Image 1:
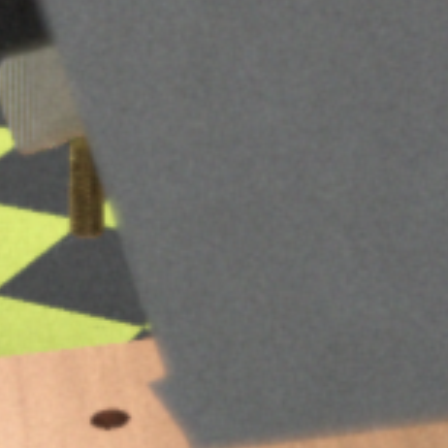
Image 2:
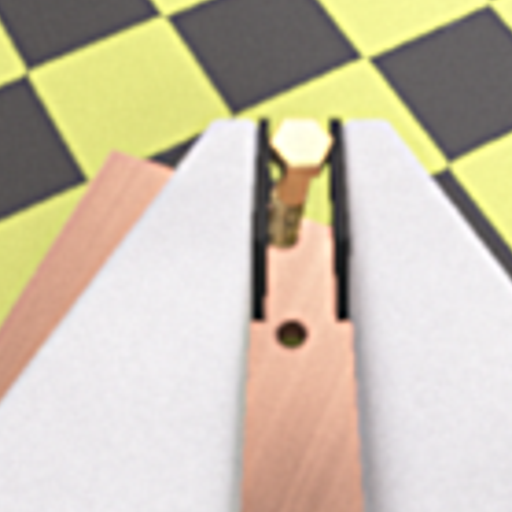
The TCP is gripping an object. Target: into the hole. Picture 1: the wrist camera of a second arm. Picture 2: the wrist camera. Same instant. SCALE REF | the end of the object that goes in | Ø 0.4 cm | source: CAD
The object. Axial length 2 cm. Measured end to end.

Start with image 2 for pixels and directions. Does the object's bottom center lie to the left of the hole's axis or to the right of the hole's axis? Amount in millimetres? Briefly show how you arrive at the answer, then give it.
Bottom at (283, 237), hole at (291, 334)
Gap along the axis ≈ 23.8 mm
Pushed straight in, it lands at (285, 335)
Its miss has a component of 6.1 px left
Scale that way ≈ 7.56 px/mm
Offset = 6.1 / 7.56 = 0.8 mm
Answer: Left, 0.8 mm

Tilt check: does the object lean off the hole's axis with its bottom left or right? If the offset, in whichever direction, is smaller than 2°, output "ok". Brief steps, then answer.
Bottom at (283, 237)
10 mm back along its center line: (292, 190)
If it were straight, that would be at (281, 189)
The difference has a component of 10.2 px right
At about 8.84 px/mm, that's 10.2 / 8.84 = 1.2 mm
Its rear end leans asin(1.2 / 10) = 7° that way, so its bottom points left
Answer: Left

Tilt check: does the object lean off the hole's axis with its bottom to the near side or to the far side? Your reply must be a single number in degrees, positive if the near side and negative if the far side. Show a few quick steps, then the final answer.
Bottom at (283, 237)
10 mm back along its center line: (292, 190)
If it were straight, that would be at (281, 189)
The difference has a component of 1.1 px to the near side
At about 7.36 px/mm, that's 1.1 / 7.36 = 0.1 mm
Its rear end leans asin(0.1 / 10) = 1° that way, so its bottom points to the far side
Answer: -1

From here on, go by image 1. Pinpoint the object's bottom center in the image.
(86, 230)

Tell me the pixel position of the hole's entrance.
(109, 419)

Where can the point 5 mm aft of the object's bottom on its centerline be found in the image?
(87, 187)

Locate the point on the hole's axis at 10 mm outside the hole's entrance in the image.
(102, 341)

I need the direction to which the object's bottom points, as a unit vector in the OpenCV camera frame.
[-0.03, 0.90, 0.44]

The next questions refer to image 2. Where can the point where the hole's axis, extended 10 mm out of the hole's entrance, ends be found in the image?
(290, 295)

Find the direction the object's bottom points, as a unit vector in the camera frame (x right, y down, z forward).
[-0.12, 0.60, 0.79]

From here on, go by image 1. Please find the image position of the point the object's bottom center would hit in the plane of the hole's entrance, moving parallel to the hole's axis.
(104, 422)
